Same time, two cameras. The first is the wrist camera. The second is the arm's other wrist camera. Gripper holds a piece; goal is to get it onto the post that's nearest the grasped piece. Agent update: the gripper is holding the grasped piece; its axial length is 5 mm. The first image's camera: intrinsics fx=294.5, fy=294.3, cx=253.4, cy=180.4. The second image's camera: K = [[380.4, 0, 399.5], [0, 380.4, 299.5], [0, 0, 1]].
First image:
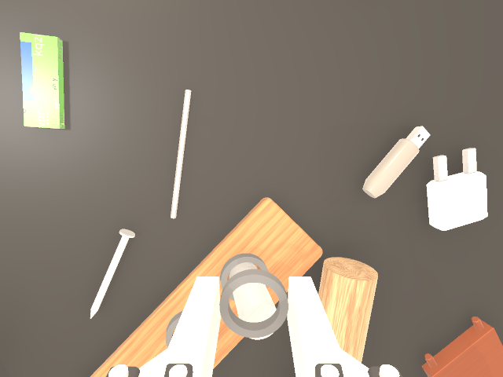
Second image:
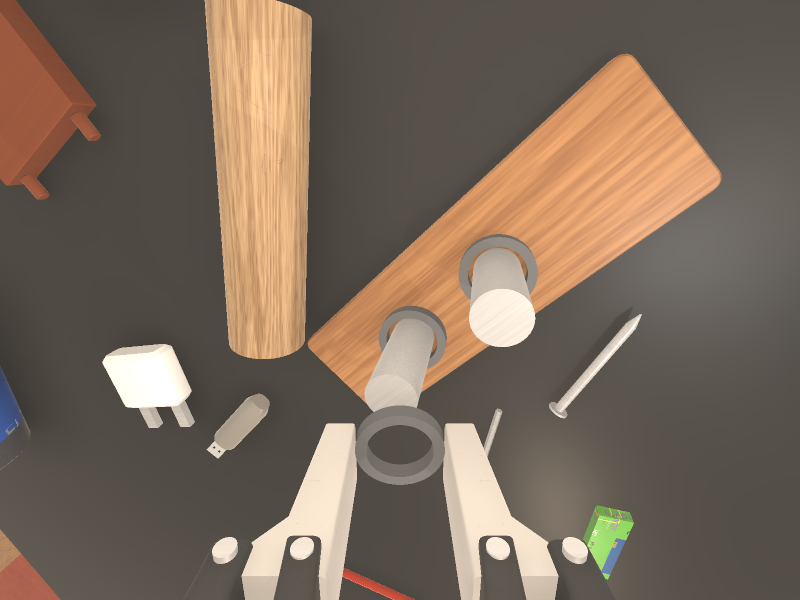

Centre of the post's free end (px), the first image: (260, 321)
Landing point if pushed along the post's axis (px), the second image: (402, 432)
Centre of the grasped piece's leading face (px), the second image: (399, 439)
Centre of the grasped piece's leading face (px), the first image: (253, 299)
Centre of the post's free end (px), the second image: (390, 398)
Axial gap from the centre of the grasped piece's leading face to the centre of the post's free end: 4 mm
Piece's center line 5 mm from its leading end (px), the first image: (253, 306)
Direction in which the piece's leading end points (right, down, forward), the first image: [0.00, -0.16, 0.99]
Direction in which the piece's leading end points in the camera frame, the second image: [0.00, -0.39, 0.92]
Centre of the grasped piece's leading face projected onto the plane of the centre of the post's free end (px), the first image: (252, 295)
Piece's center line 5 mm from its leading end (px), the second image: (399, 451)

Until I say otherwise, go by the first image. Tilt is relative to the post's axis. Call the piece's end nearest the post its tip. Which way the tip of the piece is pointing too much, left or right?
It points too much to the right.

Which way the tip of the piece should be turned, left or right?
It should be turned to the left.
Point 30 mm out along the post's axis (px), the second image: (364, 470)

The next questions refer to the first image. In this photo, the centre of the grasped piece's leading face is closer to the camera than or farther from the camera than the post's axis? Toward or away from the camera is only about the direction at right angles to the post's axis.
Closer

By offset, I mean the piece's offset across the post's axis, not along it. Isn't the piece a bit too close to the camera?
Yes

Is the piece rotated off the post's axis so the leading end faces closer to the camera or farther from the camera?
Farther

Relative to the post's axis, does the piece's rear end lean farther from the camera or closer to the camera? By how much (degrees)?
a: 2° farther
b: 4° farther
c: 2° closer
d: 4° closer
d
